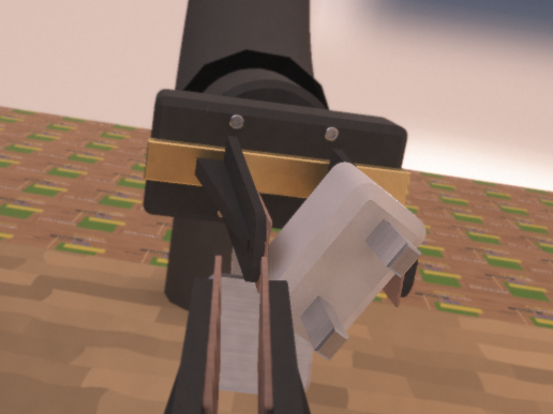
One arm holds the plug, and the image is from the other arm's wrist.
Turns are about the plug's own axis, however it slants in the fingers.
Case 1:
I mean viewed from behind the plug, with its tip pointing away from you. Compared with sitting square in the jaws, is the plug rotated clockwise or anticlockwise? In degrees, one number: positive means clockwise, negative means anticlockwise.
-30
